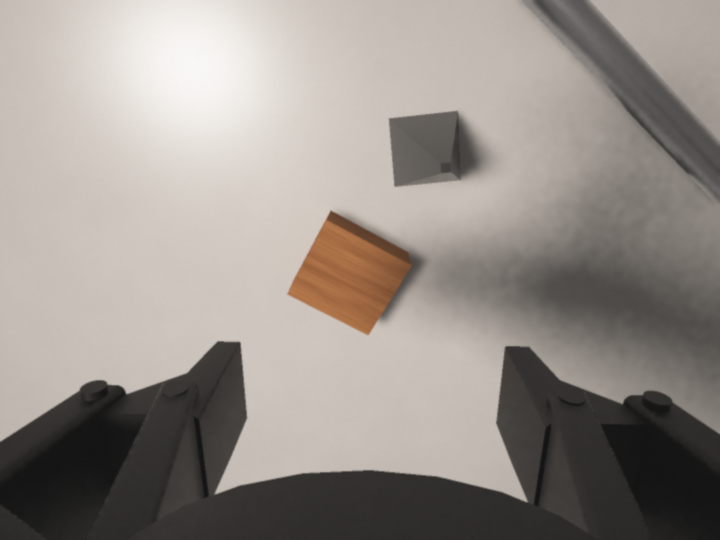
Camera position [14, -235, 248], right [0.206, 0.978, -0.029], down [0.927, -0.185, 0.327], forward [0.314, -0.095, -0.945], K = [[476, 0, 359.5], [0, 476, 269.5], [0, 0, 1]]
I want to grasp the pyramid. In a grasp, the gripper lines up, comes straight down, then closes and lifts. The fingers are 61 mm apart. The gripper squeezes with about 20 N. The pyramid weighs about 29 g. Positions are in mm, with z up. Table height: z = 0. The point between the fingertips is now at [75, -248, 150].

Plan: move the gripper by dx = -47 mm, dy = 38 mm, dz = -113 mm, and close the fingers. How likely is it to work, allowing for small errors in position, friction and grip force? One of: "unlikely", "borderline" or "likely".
likely

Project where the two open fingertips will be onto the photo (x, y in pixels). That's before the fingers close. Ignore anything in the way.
[366, 127] and [510, 127]
